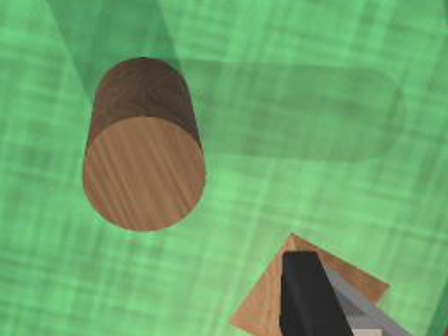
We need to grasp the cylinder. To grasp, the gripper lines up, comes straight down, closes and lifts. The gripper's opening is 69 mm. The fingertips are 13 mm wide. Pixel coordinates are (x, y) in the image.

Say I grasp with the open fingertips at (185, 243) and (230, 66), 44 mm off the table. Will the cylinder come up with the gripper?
No
